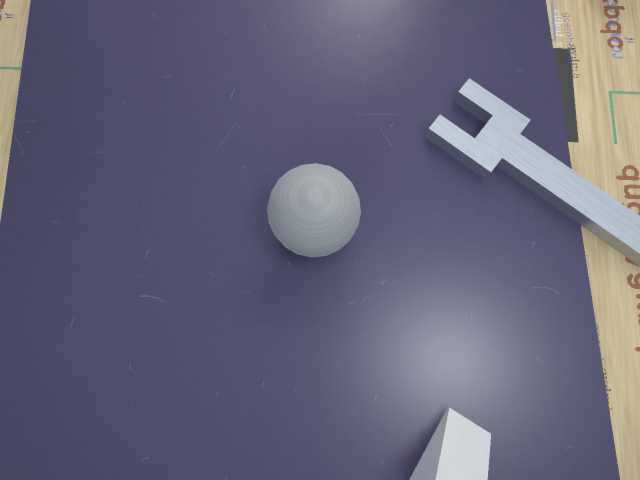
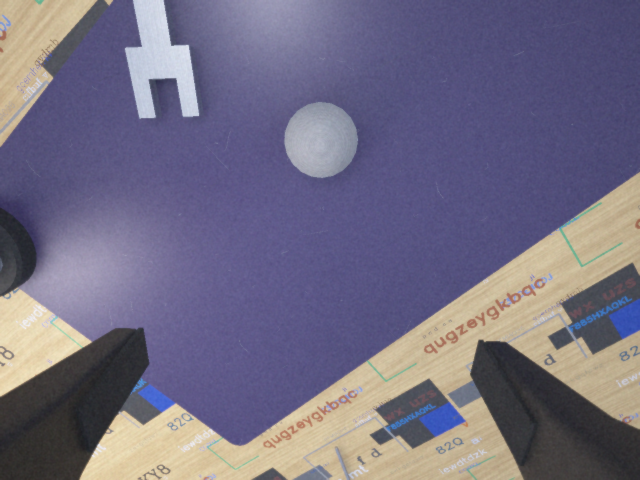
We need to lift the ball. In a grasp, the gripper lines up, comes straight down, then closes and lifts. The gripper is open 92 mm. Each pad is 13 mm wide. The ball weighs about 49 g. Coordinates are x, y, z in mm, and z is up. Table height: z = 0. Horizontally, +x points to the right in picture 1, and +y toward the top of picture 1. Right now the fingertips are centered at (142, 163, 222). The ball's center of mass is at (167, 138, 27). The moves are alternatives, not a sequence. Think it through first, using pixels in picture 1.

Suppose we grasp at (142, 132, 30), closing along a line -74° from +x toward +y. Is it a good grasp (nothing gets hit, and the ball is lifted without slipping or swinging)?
Open fingertips: (250, 147) and (290, 297)
Their height above the table: 30 mm
Way in: clear.
The fingers overlap it by 14 mm from their tips.
They meet a corner or a slope.
That's too steep for friction to hold.
Answer: No

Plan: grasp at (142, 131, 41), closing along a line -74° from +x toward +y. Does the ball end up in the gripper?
Open fingertips: (248, 141) and (289, 296)
Their height above the table: 41 mm
Way in: clear.
The fingers overlap it by 4 mm from their tips.
They meet a corner or a slope.
That's too steep for friction to hold.
Answer: No.

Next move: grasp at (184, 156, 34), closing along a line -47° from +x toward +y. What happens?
Open fingertips: (289, 124) and (400, 234)
Their height above the table: 34 mm
Way in: clear.
The fingers overlap it by 12 mm from their tips.
They meet a corner or a slope.
That's too steep for friction to hold.
Answer: It slips out as the fingers close.
